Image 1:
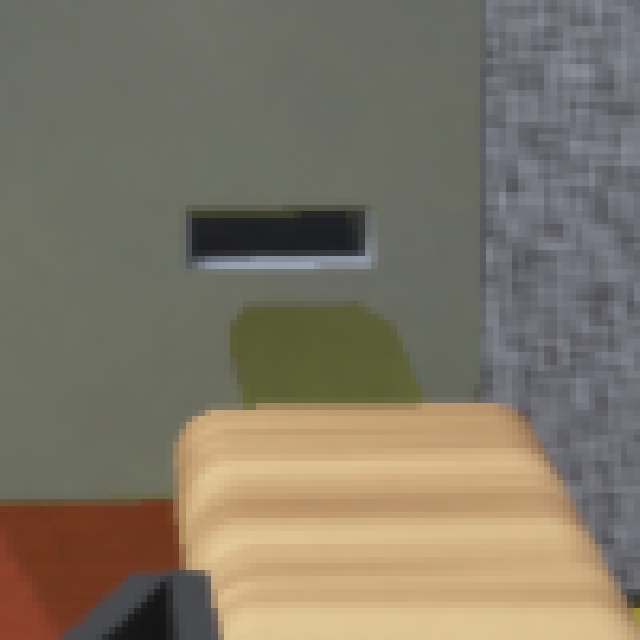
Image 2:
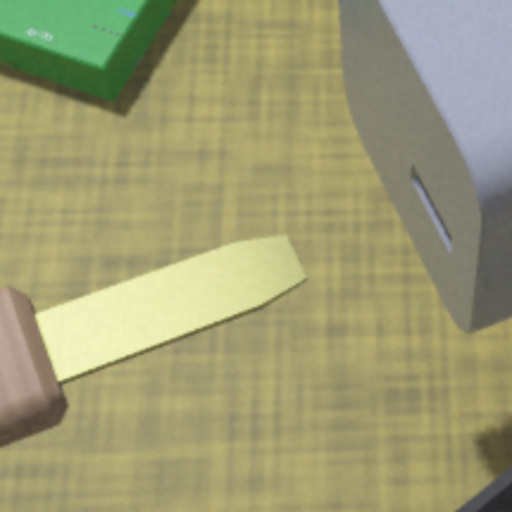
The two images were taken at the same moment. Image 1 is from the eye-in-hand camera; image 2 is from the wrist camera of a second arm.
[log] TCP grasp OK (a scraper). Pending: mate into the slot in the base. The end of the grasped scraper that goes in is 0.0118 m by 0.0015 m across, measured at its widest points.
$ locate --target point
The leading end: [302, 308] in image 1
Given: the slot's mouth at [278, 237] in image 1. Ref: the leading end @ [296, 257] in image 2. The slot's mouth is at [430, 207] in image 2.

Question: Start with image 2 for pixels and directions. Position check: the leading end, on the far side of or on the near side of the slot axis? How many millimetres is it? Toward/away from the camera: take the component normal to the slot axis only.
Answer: 0.0 mm
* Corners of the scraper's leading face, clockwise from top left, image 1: [245, 304], [359, 302], [359, 311], [245, 314]
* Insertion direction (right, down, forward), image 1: [0.07, -0.24, 0.97]
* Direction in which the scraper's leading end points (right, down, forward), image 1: [0.07, -0.24, 0.97]
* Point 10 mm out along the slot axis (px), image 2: [373, 229]
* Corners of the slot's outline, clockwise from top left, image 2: [413, 167], [449, 236], [448, 248], [413, 180]
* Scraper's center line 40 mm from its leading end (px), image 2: [40, 352]
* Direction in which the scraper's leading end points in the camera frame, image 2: [0.89, -0.35, 0.28]
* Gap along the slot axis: 23.0 mm
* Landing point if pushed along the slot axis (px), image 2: [430, 207]
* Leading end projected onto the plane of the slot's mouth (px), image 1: [278, 237]
